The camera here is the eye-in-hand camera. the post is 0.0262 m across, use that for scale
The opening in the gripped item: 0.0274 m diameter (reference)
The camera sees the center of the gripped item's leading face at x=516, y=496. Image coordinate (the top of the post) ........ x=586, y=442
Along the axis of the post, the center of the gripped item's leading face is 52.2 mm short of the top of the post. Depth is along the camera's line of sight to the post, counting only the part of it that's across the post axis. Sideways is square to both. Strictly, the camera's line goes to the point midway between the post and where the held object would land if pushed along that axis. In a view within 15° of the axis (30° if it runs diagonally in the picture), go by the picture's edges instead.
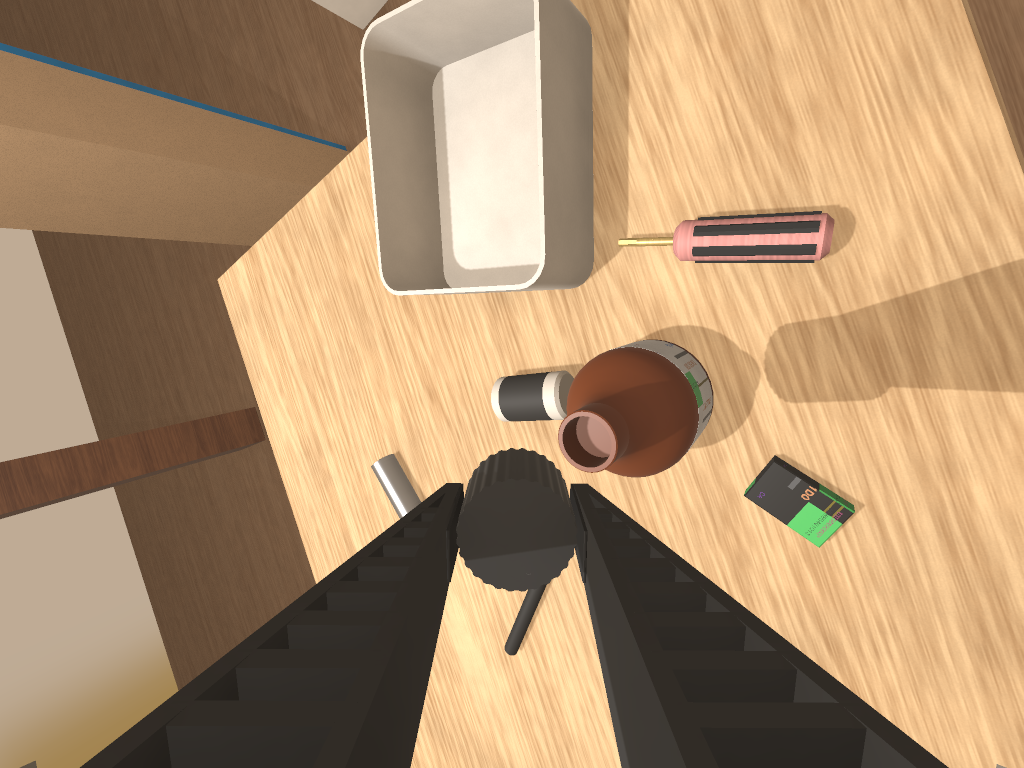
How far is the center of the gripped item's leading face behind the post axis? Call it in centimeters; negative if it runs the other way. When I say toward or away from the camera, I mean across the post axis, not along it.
0.1
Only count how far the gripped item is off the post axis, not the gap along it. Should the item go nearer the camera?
Yes
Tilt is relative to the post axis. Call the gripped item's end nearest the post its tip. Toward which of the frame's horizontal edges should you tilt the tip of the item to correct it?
Toward the bottom edge
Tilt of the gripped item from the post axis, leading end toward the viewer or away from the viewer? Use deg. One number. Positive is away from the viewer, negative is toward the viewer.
27
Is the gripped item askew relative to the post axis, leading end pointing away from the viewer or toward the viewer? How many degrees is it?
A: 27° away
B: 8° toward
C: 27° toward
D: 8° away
A
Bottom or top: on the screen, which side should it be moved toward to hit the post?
top
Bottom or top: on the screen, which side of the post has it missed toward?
bottom
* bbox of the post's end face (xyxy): [558, 411, 616, 471]
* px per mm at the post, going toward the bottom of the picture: 2.5
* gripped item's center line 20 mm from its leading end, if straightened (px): x=477, y=524
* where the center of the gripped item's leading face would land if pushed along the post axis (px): x=586, y=446
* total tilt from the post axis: 32°
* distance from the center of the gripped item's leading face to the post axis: 0.2 cm
